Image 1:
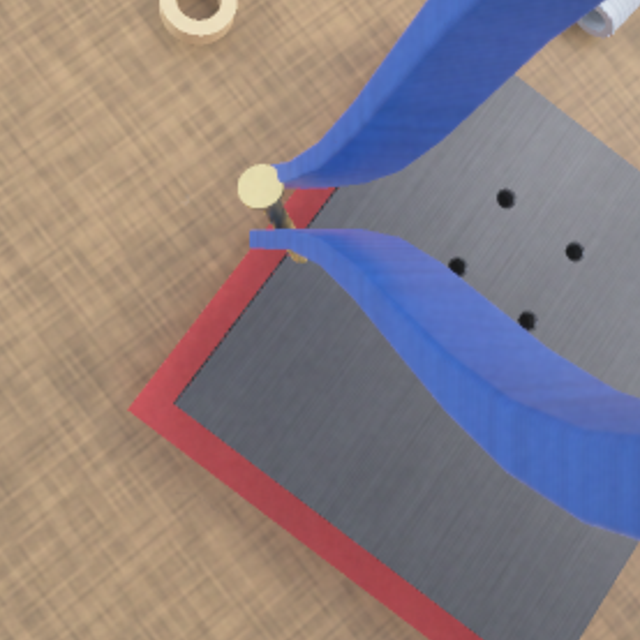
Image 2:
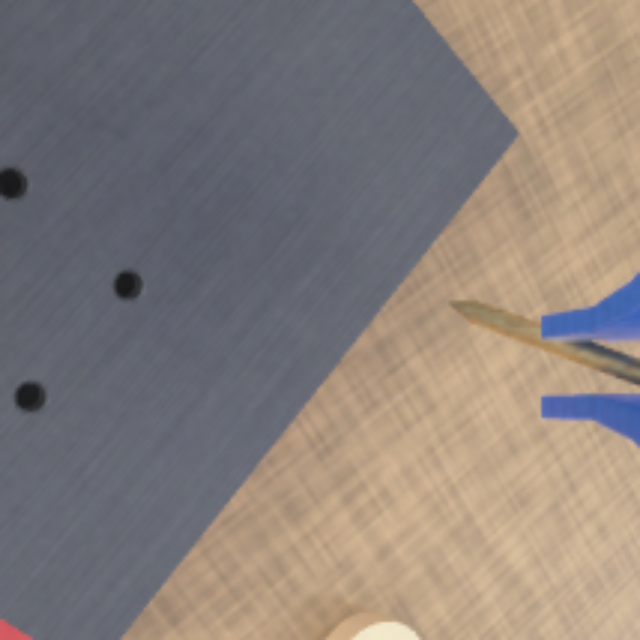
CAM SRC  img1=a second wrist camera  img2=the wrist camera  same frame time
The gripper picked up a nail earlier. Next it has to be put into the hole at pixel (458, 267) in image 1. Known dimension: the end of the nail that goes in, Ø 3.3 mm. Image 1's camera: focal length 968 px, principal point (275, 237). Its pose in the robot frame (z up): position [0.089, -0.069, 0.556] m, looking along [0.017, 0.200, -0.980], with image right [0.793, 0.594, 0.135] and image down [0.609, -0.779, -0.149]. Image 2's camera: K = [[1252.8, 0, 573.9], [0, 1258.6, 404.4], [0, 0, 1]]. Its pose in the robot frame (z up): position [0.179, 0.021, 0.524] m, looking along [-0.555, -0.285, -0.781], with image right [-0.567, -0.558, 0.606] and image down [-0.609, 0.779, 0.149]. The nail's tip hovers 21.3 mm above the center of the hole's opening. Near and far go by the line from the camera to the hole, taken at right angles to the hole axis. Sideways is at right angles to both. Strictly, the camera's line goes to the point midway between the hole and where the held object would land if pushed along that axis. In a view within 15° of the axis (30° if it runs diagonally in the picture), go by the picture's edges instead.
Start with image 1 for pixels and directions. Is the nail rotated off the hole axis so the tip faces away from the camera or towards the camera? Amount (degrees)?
Away, 13.1°
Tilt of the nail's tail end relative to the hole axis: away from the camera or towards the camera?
Towards
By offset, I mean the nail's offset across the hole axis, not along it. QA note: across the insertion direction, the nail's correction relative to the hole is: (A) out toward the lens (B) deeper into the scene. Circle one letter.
B
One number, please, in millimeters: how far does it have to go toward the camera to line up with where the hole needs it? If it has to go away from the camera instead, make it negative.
-35 mm
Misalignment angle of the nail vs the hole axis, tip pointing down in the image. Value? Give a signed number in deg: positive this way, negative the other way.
17.4
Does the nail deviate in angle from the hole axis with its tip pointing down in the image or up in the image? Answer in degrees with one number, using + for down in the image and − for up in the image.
17.4
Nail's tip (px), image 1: (304, 261)
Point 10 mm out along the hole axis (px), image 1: (473, 261)
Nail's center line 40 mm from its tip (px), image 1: (261, 187)
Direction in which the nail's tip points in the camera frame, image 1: [0.20, 0.32, 0.93]
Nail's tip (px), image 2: (449, 302)
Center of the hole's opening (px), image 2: (130, 285)
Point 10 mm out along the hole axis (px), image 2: (155, 291)
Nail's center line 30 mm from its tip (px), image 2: (621, 366)
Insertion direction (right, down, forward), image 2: [-0.61, -0.15, 0.78]
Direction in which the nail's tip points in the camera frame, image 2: [-0.80, -0.32, 0.51]
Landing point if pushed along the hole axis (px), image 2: (377, 291)
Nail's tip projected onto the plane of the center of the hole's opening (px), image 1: (288, 274)
